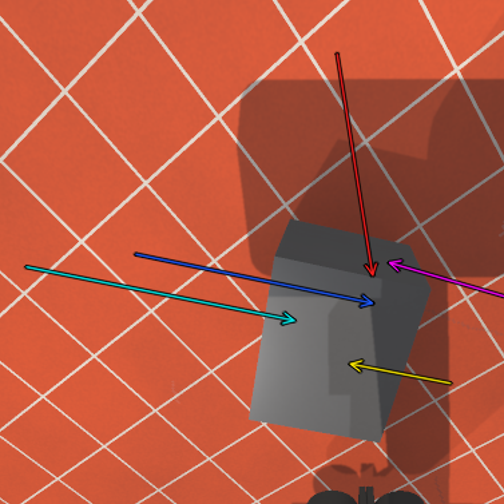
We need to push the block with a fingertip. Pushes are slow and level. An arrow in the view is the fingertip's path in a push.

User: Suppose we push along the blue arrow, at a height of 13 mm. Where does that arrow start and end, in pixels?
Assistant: From [135, 254] to [372, 303]

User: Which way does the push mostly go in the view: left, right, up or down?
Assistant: right

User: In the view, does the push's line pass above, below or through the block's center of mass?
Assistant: Above it

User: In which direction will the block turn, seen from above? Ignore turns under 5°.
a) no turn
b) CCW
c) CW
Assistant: c
